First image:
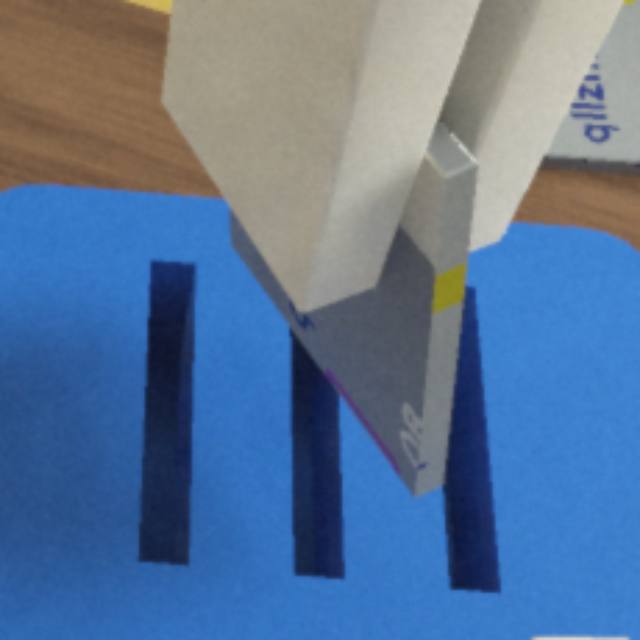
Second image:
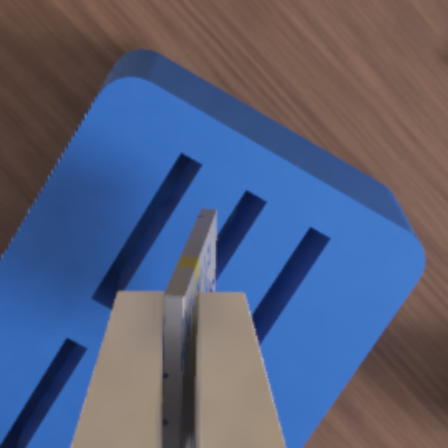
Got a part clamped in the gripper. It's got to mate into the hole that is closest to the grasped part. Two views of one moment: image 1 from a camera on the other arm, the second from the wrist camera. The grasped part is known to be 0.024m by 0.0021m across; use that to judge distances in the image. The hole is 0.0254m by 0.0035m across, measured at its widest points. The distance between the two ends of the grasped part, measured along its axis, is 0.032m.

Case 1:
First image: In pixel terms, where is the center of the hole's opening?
(315, 416)
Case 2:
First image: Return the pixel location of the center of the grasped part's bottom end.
(330, 359)
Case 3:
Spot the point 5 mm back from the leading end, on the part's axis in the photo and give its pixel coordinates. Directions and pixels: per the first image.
(332, 316)
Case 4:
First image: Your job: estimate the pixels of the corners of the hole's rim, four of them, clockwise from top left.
(289, 271), (335, 275), (344, 579), (293, 575)
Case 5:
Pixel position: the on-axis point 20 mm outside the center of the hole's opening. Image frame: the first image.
(362, 250)
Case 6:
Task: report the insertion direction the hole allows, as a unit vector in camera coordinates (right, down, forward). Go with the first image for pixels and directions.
[-0.02, 0.64, 0.77]
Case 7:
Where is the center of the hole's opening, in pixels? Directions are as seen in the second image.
(209, 268)
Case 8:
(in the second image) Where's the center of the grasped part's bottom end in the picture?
(206, 296)
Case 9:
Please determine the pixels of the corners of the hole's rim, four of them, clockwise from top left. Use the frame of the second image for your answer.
(246, 189), (267, 201), (175, 344), (154, 333)
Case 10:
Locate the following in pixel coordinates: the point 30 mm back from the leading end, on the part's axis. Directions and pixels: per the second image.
(174, 403)
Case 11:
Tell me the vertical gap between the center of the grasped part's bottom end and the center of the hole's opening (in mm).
8 mm
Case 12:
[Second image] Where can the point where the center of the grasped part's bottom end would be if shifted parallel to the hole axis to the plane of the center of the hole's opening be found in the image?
(207, 270)
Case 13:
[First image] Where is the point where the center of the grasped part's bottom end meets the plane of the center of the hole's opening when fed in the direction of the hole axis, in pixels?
(313, 422)
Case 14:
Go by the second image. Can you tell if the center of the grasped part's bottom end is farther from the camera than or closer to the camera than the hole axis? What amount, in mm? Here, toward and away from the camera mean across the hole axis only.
0 mm
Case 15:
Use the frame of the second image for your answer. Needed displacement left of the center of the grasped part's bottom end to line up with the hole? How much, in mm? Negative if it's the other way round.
0
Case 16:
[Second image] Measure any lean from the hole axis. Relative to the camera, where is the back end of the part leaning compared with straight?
Toward the camera
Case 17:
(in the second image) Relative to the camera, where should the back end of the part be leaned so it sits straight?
Away from the camera
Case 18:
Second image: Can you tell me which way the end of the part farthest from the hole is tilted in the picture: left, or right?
Left
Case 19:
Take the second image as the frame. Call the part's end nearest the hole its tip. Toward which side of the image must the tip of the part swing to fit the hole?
Left
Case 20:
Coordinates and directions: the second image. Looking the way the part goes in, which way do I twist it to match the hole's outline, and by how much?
Clockwise, 30°
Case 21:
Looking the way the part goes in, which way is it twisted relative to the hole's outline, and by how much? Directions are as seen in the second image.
Counterclockwise, 30°
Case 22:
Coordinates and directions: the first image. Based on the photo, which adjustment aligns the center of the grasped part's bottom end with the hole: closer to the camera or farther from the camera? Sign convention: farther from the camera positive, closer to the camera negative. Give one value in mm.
0
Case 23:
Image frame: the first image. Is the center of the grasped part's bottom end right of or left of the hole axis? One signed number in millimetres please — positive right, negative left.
0
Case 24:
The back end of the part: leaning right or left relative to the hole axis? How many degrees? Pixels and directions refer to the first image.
left, 8°
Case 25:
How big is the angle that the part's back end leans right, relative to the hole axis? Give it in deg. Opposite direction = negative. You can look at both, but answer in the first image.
-8
